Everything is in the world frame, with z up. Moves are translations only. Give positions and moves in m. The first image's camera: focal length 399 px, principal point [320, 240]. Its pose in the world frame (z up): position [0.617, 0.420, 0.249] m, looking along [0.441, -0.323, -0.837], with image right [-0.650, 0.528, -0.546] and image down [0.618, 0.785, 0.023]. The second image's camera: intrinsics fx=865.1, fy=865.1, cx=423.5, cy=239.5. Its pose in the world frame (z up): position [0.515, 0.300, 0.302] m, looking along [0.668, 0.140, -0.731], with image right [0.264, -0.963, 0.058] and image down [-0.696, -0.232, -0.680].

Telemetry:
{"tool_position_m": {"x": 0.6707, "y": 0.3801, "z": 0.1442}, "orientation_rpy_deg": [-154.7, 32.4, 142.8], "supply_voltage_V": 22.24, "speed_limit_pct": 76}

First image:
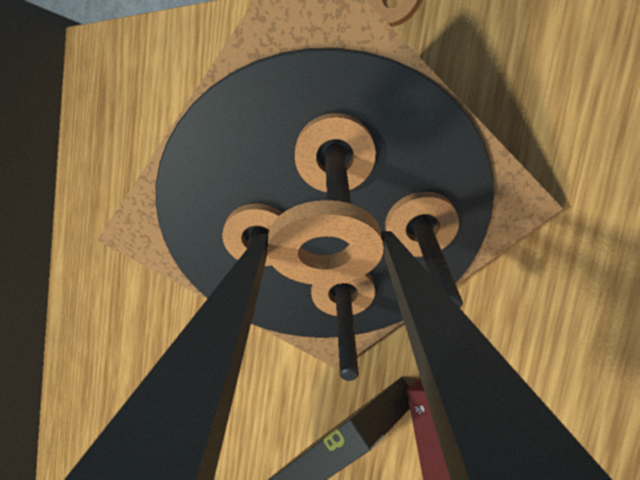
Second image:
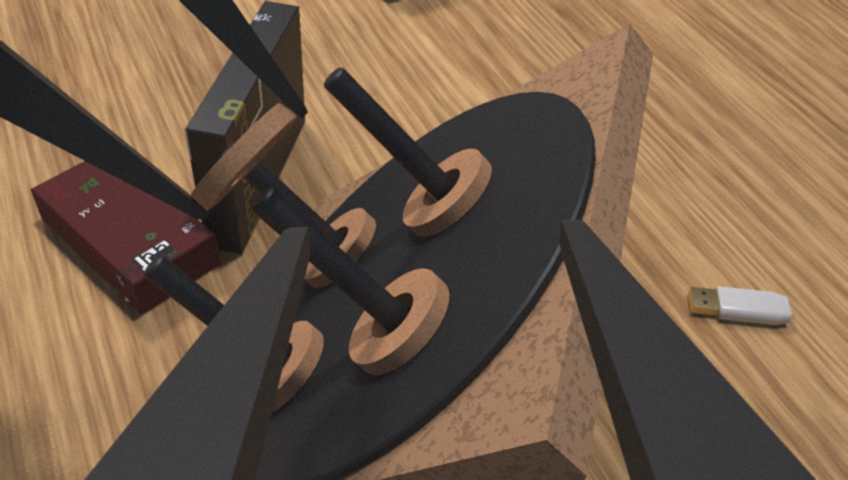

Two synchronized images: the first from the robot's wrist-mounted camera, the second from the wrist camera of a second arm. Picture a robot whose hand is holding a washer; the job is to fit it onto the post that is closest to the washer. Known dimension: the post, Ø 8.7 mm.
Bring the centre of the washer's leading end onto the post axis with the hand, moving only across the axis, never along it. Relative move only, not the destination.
{"x": -0.0038, "y": 0.0027, "z": -0.0028}
